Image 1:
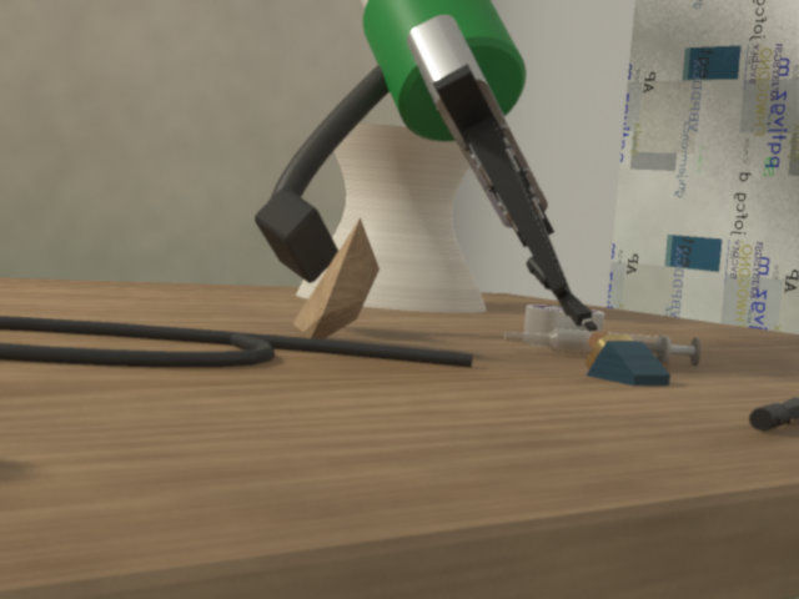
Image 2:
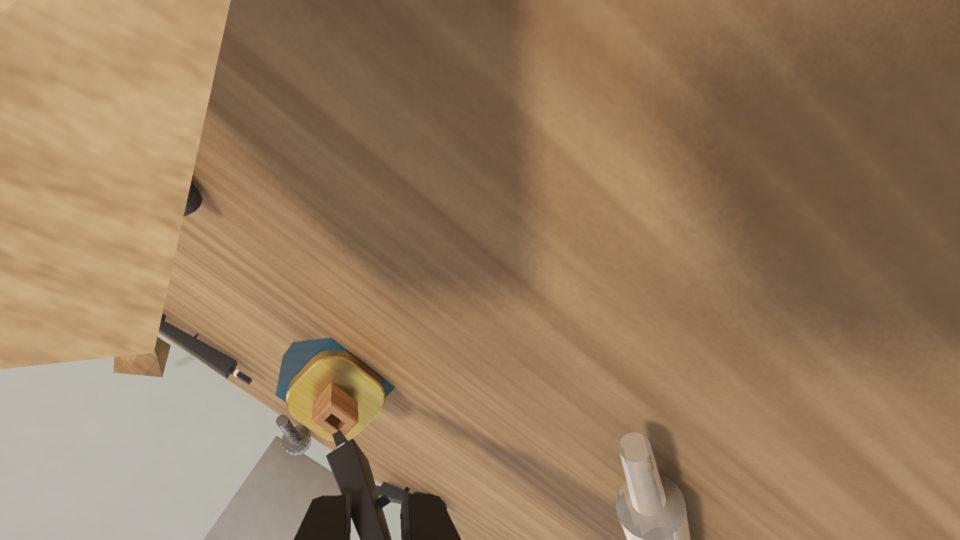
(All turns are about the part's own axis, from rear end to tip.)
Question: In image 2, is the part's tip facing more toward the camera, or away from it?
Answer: Away

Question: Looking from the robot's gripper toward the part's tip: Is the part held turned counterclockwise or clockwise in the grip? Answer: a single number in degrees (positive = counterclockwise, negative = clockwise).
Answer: 31.5

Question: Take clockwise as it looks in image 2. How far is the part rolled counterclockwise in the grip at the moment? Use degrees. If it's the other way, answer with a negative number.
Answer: 31.5

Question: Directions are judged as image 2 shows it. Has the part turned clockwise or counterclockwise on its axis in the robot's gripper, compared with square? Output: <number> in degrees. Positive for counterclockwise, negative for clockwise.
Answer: 31.5

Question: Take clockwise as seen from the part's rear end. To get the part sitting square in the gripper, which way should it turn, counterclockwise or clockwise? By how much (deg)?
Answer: Clockwise, 31.5°
